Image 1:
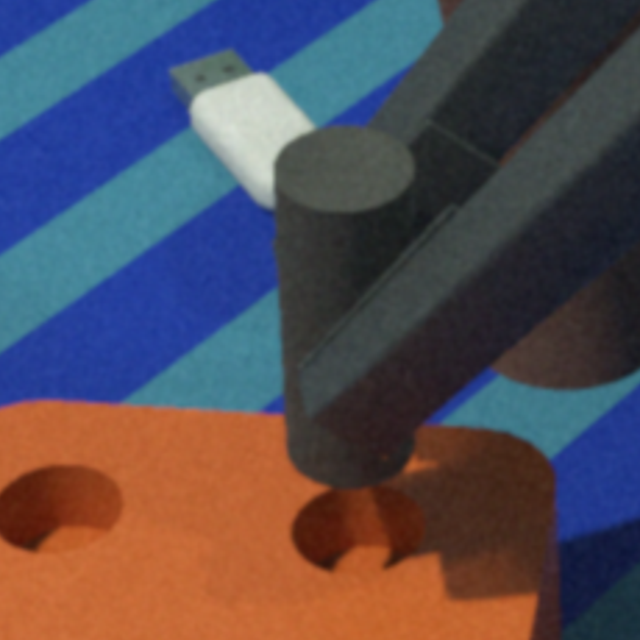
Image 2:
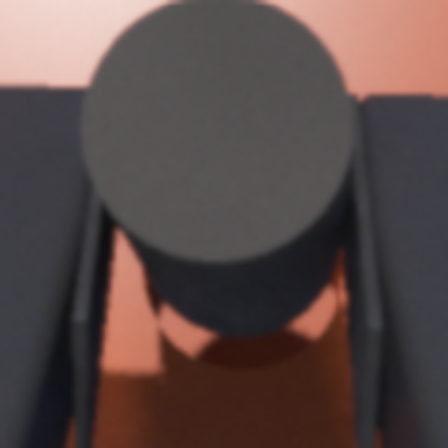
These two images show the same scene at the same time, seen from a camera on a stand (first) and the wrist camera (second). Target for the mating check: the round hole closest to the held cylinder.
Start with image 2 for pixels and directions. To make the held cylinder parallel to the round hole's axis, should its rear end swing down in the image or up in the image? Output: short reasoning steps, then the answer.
Lower end at [239, 234]
30 mm back along its center line: [225, 164]
If it were straight, that would be at [244, 145]
The difference has a component of 19.4 px down in the image
At about 14.94 px/mm, that's 19.4 / 14.94 = 1.3 mm
Its rear end leans asin(1.3 / 30) = 2° that way, so its lower end points up in the image
Answer: Up
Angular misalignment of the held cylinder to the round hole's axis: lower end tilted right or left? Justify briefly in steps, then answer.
Lower end at [239, 234]
30 mm back along its center line: [225, 164]
If it were straight, that would be at [244, 145]
The difference has a component of 19.2 px left
At about 15.21 px/mm, that's 19.2 / 15.21 = 1.3 mm
Its rear end leans asin(1.3 / 30) = 2° that way, so its lower end points right
Answer: Right
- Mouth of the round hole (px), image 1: [358, 528]
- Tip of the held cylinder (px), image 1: [350, 444]
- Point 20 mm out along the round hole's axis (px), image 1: [347, 409]
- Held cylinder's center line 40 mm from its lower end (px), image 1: [343, 189]
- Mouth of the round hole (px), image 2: [242, 267]
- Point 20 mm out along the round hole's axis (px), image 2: [245, 220]
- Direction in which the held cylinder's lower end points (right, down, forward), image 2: [0.07, 0.33, 0.94]
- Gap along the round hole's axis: 14.5 mm
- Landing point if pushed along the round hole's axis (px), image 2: [238, 267]
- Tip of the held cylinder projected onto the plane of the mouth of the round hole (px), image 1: [358, 530]
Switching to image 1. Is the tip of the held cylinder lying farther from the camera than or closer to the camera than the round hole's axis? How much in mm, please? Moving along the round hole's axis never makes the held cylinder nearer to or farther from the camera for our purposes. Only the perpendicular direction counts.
Closer, 0.3 mm
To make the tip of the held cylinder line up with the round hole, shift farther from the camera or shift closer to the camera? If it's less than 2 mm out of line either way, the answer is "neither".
neither
